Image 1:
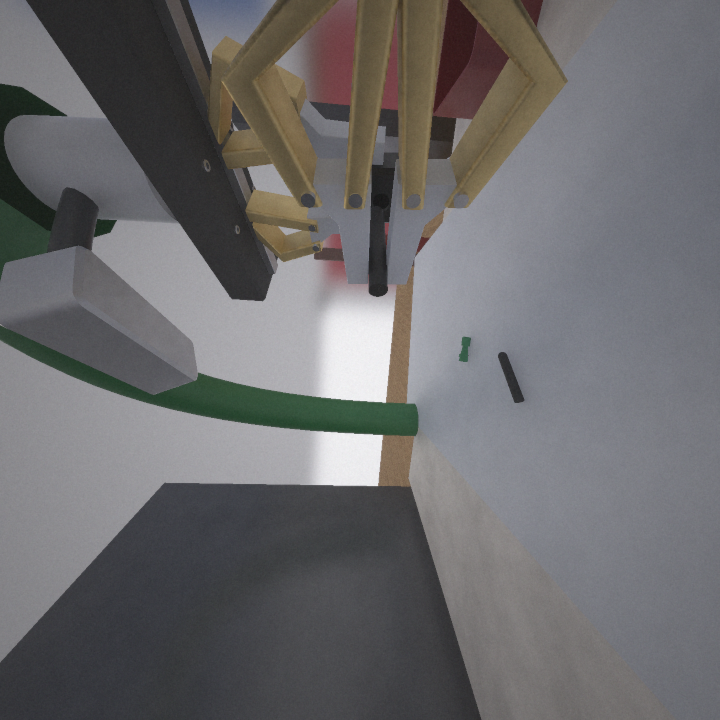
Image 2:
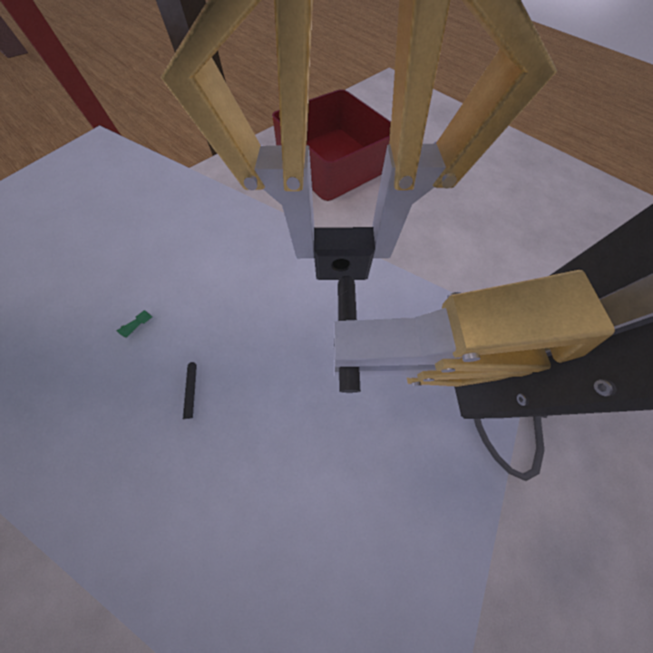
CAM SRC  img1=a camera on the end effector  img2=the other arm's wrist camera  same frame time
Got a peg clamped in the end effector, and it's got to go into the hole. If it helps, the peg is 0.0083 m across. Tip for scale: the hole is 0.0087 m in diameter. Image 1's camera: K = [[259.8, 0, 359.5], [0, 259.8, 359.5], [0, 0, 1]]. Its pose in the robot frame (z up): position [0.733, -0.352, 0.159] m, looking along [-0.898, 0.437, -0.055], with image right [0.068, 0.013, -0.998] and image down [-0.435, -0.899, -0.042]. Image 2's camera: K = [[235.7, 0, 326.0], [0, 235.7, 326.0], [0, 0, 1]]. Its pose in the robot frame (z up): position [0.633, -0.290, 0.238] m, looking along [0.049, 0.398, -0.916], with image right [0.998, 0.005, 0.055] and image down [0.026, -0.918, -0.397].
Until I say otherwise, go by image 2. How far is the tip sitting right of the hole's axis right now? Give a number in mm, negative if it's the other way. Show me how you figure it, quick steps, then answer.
Tip at (346, 277), hole at (341, 265)
Gap along the axis ≈ 9.2 mm
Pushed straight in, it lands at (345, 261)
Its miss has a component of 4.6 px right
Scale that way ≈ 2.03 px/mm
Offset = 4.6 / 2.03 = 2.3 mm
Answer: 2.3
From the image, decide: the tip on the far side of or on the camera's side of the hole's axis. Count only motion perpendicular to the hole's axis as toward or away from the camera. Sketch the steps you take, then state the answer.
Image 2: tip at (346, 277), hole at (341, 265)
Image 1: tip at (376, 210), hole at (381, 202)
Let g be the gap along the axis, d the offset away from image 2's camera, and s the offset to the right in image 2
s ≈ 2.3 mm
In image 2 it looks 5.5 mm out along the axis: 0.79 g + 0.61 d - 0.01 s = 5.5
In image 1 it looks -2.7 mm across the axis (right is positive): 1.0 d + 0.04 s = -2.7
Solving: g = 9.1 mm, d = -2.8 mm
Answer: camera's side
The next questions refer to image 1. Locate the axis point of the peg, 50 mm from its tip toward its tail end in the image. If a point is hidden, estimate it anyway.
(377, 285)
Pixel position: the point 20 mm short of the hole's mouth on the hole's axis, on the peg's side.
(382, 228)
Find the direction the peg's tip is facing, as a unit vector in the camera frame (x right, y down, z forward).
[0.01, -0.90, 0.44]
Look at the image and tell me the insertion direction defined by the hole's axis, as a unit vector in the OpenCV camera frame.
[0.01, -0.90, 0.44]
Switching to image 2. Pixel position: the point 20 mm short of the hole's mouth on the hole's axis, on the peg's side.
(341, 300)
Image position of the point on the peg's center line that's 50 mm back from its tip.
(349, 384)
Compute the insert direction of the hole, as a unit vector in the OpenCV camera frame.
[0.00, -0.92, 0.40]
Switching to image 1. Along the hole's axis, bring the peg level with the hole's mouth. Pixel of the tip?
(375, 199)
